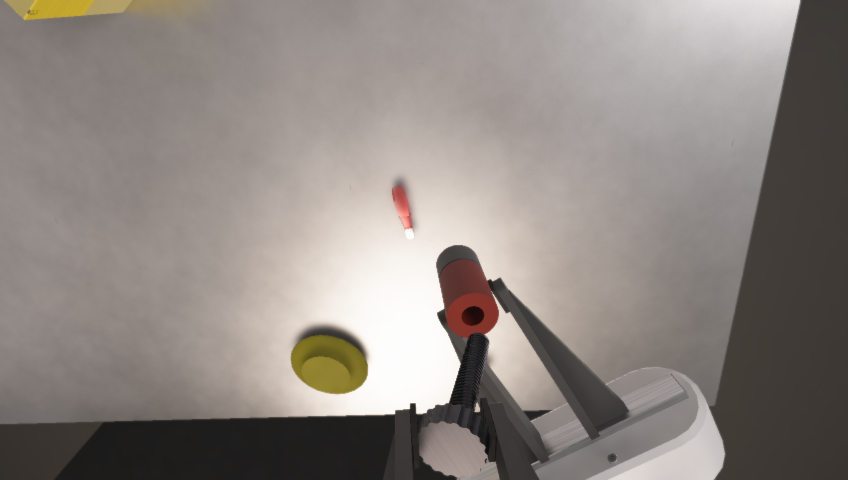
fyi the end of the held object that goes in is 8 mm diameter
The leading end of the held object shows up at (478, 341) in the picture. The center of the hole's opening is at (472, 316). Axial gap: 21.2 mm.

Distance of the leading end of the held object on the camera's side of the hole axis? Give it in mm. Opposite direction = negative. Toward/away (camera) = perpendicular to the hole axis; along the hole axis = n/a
3.7

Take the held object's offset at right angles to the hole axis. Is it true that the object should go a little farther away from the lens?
Yes

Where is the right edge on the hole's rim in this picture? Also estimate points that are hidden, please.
(483, 312)

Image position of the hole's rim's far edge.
(475, 325)

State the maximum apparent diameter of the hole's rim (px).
23 px

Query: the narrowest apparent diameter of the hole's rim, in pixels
19 px

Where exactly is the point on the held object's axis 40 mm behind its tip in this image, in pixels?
(456, 427)

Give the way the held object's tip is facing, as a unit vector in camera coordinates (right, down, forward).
[0.26, -0.39, 0.88]

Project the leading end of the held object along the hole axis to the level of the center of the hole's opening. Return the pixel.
(469, 308)

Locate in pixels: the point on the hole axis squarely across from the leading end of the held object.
(482, 349)
